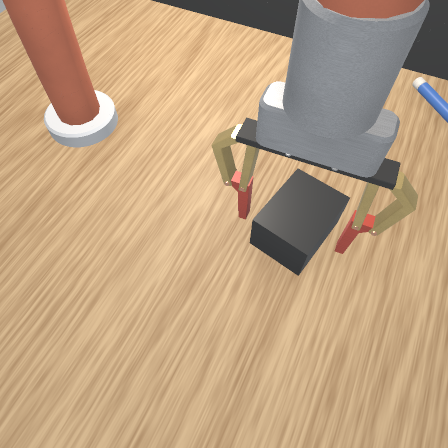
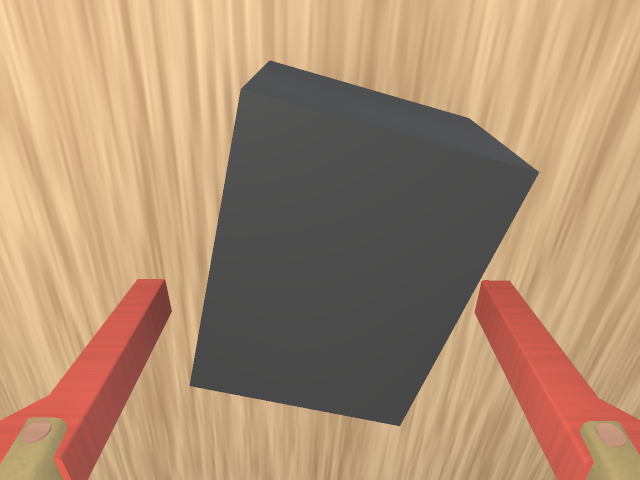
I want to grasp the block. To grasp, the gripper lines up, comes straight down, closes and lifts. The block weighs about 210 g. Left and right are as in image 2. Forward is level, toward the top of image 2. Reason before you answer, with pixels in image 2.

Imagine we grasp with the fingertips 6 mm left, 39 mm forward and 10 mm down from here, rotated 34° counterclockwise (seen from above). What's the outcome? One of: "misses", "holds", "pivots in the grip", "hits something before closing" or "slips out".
Open fingertips: (178, 241) and (453, 55)
Their height above the table: 17 mm
Way in: clear.
The fingers overlap it by 30 mm from their tips.
They meet a corner or a slope.
That's too steep for friction to hold.
Answer: slips out
